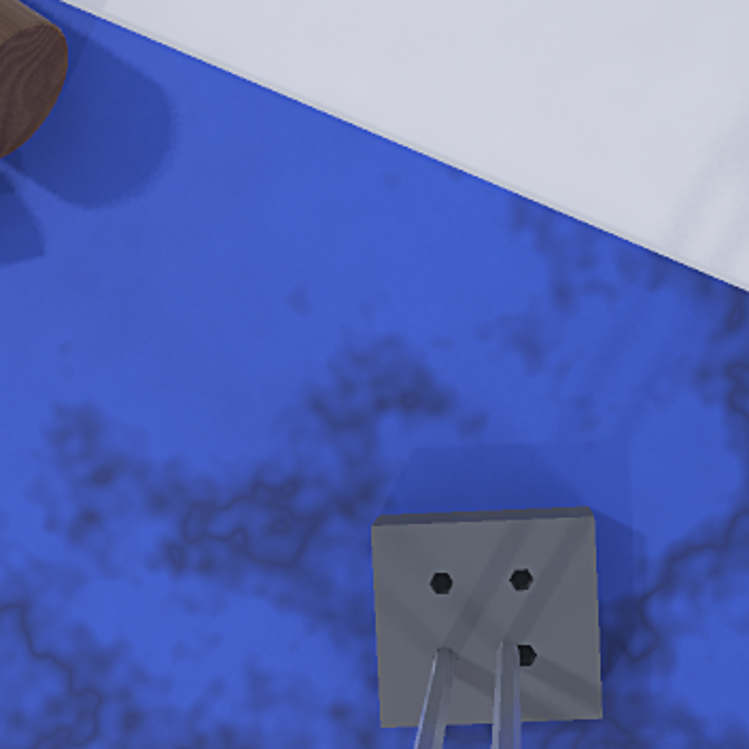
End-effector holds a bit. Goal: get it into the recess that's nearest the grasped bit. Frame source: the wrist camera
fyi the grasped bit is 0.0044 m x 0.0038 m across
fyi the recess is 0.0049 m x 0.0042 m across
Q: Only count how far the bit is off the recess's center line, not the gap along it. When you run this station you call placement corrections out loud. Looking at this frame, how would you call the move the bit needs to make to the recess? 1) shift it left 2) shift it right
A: 2
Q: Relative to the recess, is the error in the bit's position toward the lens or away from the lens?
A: Toward the lens
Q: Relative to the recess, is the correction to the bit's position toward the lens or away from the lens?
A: Away from the lens
